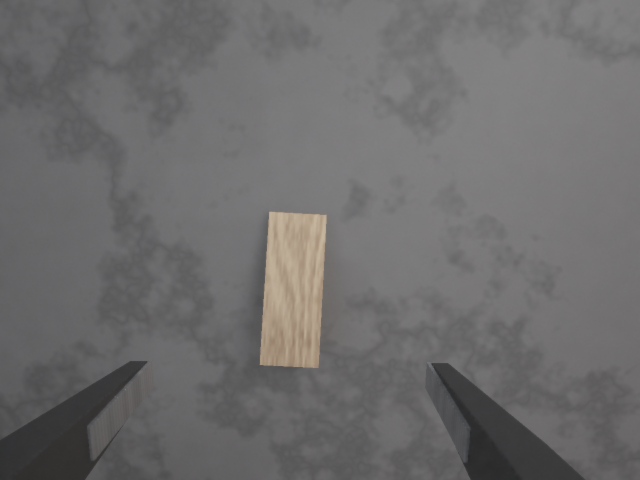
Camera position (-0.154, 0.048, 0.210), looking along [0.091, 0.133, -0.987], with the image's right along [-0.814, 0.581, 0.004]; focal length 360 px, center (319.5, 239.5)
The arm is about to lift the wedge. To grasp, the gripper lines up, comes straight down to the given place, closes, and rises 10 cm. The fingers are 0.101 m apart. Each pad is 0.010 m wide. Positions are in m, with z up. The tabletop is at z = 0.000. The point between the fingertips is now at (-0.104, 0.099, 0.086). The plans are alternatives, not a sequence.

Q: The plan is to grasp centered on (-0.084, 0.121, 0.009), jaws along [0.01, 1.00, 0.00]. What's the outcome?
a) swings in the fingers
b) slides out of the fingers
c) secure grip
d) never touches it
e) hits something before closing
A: b

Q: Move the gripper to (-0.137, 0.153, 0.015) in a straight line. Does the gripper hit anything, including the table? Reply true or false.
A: true

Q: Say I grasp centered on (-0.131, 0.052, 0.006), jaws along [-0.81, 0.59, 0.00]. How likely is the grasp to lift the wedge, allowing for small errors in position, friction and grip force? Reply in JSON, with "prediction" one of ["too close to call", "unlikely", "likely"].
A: {"prediction": "unlikely"}

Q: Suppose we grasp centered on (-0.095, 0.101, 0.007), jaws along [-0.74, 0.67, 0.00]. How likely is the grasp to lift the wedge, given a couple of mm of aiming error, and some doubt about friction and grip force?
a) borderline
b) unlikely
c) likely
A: c

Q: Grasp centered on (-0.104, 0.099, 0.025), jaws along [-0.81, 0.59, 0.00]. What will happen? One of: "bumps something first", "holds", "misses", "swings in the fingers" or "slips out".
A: misses

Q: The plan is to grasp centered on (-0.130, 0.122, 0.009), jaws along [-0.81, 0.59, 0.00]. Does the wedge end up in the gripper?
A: No.

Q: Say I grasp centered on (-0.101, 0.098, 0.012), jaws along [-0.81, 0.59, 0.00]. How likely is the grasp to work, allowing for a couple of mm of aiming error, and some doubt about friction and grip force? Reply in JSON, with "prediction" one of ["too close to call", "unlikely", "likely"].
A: {"prediction": "likely"}

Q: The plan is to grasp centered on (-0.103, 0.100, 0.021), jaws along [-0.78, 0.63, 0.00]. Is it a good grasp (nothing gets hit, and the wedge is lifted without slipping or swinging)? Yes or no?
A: No

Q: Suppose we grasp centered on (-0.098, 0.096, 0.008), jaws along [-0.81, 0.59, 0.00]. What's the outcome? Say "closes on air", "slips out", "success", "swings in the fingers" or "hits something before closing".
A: success

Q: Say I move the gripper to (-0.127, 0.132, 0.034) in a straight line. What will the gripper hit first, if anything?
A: Nothing

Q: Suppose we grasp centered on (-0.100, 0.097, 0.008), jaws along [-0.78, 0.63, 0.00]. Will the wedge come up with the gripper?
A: Yes

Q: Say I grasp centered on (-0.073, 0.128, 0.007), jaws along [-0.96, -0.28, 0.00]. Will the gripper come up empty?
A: Yes.

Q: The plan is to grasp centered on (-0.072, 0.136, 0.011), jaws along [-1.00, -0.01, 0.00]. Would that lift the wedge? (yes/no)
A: no

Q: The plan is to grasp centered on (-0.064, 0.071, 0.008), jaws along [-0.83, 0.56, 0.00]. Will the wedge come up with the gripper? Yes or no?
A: No
